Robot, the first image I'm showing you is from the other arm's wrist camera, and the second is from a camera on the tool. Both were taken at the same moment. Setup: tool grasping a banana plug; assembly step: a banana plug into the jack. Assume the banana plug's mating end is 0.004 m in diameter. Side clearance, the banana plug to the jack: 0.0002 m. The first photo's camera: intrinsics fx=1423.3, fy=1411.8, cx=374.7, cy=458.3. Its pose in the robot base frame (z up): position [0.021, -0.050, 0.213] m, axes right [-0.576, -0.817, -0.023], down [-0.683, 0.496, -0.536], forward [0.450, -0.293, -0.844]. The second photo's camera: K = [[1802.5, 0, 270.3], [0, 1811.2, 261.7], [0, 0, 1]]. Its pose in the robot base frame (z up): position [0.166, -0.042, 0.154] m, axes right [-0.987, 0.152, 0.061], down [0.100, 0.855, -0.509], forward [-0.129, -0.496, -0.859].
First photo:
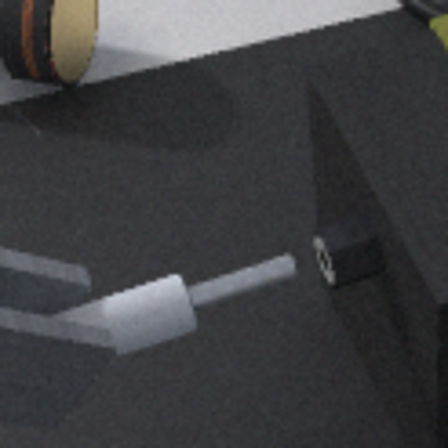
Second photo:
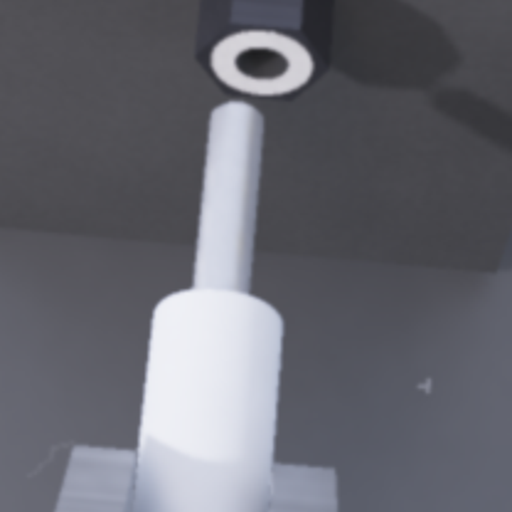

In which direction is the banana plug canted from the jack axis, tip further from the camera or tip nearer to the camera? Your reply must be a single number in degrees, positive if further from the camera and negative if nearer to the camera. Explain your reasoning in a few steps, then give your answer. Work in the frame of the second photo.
Tip at (238, 112)
30 mm back along its center line: (203, 477)
If it were straight, that would be at (203, 475)
The difference has a component of 2.3 px further from the camera
At about 6.05 px/mm, that's 2.3 / 6.05 = 0.4 mm
Its tail end leans asin(0.4 / 30) = 1° that way, so its tip points nearer to the camera
Answer: -1
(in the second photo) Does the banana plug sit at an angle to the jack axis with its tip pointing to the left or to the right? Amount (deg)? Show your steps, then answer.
Tip at (238, 112)
30 mm back along its center line: (203, 477)
If it were straight, that would be at (203, 475)
The difference has a component of 0.4 px to the right
At about 14.76 px/mm, that's 0.4 / 14.76 = 0.0 mm
Its tail end leans asin(0.0 / 30) = 0° that way
Answer: 0°
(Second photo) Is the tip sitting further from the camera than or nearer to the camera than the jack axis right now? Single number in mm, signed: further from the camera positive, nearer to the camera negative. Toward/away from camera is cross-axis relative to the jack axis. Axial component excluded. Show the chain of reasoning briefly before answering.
The second photo: tip at (238, 112), jack at (261, 63)
The first photo: tip at (296, 265), jack at (324, 260)
Let g be the gap along the axis, d the offset away from the second photo's camera, and s the offset to the right in the second photo
s ≈ -1.5 mm
In the second photo it looks 3.9 mm out along the axis: 0.8 g + 0.6 d = 3.9
In the first photo it looks -0.6 mm across the axis (down is positive): 0.63 d + 0.78 s = -0.6
Solving: g = 4.2 mm, d = 0.9 mm
Answer: 0.9
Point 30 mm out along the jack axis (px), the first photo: (141, 320)
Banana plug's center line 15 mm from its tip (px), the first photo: (205, 295)
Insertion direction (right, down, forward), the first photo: [0.92, -0.33, 0.19]
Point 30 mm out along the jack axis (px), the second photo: (230, 415)
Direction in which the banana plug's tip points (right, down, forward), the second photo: [0.07, -0.86, 0.50]
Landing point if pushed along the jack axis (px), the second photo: (242, 68)
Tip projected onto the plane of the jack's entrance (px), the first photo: (321, 257)
